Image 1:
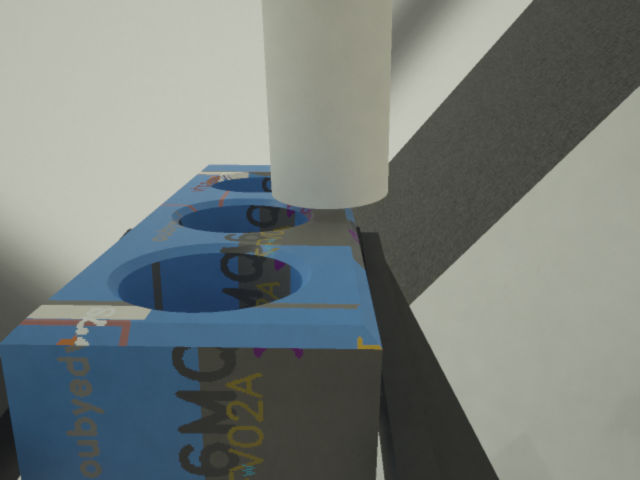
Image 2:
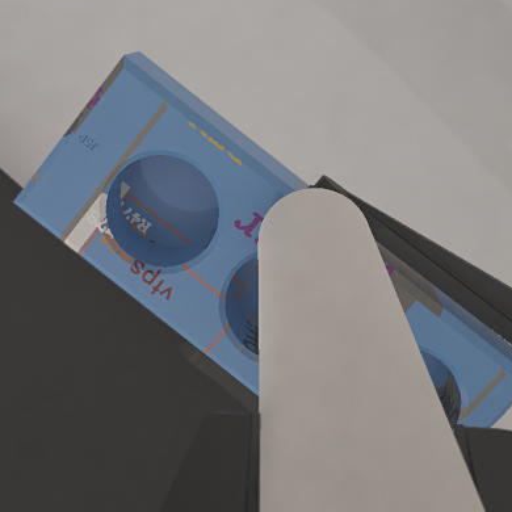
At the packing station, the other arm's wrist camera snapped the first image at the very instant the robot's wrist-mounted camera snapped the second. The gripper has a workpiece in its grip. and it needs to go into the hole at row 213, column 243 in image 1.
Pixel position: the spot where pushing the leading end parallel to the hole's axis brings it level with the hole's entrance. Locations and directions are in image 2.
(313, 236)

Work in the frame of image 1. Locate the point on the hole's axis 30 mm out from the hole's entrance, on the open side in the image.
(240, 83)

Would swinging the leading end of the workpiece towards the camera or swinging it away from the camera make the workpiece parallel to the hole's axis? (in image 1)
Towards

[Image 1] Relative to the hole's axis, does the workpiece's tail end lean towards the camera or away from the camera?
Towards

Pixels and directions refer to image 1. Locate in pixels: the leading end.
(329, 190)

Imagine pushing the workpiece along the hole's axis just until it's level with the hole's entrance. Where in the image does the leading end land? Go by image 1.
(329, 208)

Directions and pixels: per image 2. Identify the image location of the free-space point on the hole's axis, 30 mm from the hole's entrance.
(280, 355)

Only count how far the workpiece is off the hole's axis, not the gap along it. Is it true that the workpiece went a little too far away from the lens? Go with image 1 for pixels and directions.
Yes

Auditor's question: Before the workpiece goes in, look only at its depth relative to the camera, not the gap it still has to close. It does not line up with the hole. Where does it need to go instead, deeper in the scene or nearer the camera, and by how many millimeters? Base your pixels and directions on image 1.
Nearer the camera, 5 mm

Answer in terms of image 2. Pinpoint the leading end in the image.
(314, 241)

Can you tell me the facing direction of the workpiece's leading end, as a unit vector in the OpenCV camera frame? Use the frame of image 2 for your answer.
[0.07, -0.22, 0.97]

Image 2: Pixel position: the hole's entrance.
(281, 308)

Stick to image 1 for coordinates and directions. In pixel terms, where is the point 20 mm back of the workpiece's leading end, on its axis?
(328, 108)

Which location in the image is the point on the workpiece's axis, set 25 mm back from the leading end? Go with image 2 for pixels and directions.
(321, 280)

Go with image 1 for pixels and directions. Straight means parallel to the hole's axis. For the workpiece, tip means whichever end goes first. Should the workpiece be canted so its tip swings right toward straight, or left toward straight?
Left

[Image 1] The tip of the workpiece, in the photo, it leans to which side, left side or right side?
right

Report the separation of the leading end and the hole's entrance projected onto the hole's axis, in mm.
5
